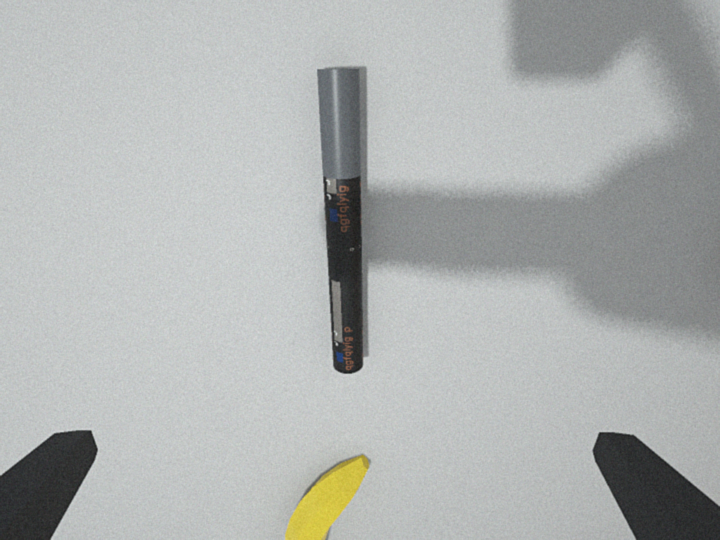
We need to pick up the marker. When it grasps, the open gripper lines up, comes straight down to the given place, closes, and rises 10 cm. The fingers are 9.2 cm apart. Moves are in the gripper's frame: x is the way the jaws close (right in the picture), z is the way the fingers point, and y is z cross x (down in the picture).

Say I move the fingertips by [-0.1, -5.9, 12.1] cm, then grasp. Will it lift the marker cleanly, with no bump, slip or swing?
Yes

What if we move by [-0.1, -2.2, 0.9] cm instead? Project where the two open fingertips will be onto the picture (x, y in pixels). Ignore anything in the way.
[86, 309] and [595, 313]

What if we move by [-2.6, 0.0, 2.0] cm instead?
[25, 368] and [438, 370]

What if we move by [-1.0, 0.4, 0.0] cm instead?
[47, 456] and [538, 457]

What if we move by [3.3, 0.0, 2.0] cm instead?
[289, 370] and [692, 372]

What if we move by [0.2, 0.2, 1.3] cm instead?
[138, 399] and [571, 401]

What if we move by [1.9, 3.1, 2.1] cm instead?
[245, 461] and [594, 461]

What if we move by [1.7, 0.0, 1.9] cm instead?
[219, 370] and [626, 373]
